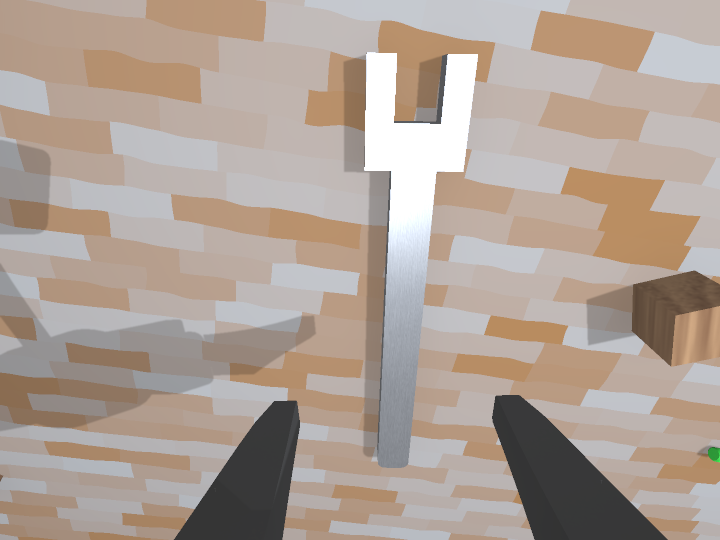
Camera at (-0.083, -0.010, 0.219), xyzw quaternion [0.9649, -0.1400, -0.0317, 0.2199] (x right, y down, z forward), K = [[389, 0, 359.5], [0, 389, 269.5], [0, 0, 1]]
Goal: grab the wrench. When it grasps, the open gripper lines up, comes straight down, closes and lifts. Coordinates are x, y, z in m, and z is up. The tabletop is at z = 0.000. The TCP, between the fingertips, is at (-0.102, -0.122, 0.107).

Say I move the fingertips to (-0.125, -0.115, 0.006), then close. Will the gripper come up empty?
Yes
